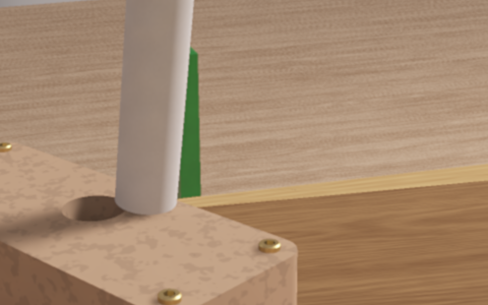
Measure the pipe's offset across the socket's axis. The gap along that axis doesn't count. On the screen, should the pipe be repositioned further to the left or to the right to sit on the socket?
It should be repositioned further to the left.

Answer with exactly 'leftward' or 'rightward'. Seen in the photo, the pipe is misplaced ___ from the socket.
rightward

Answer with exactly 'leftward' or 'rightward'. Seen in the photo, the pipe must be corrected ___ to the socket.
leftward

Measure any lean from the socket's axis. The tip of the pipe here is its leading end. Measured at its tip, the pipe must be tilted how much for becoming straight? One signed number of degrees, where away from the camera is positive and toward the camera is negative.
-4°

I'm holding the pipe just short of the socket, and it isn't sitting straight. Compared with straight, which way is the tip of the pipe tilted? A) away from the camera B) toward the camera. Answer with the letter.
A

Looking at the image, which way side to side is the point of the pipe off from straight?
Left
